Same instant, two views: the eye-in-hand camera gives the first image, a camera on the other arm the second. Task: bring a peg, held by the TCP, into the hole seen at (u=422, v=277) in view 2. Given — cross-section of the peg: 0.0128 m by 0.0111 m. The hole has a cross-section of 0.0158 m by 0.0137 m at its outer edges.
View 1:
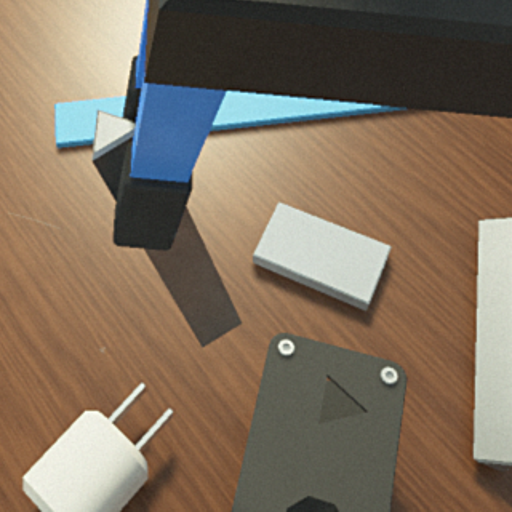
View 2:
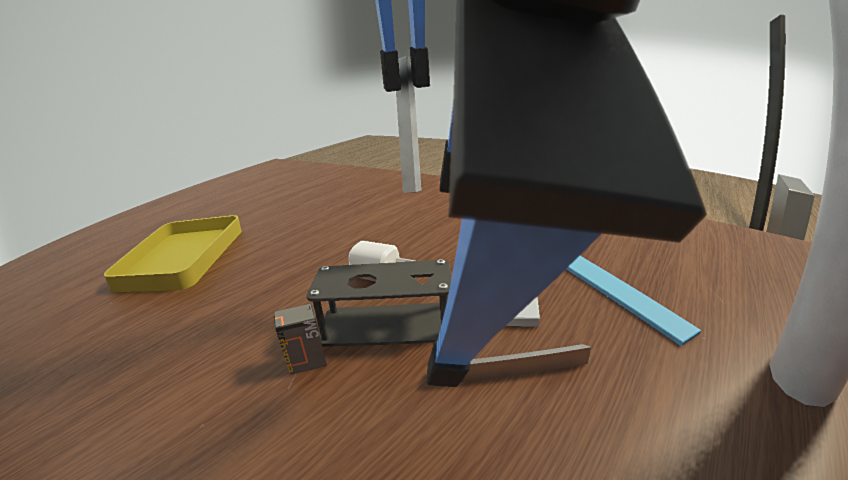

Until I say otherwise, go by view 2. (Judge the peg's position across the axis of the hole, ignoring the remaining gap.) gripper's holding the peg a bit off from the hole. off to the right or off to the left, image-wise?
to the left
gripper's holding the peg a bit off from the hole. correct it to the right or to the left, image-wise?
to the right
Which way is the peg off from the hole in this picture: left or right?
left
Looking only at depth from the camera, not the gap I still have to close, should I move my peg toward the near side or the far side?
Toward the near side.
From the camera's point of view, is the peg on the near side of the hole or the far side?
The far side.
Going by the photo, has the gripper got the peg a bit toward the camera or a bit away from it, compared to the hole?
A bit away from the camera, 38 mm.
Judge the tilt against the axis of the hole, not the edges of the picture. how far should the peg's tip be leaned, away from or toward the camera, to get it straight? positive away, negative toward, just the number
+13°
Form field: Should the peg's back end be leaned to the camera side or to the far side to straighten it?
The back end should be leaned 13° to the camera side.
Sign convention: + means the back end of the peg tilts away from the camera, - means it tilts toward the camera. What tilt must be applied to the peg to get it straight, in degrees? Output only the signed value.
-13
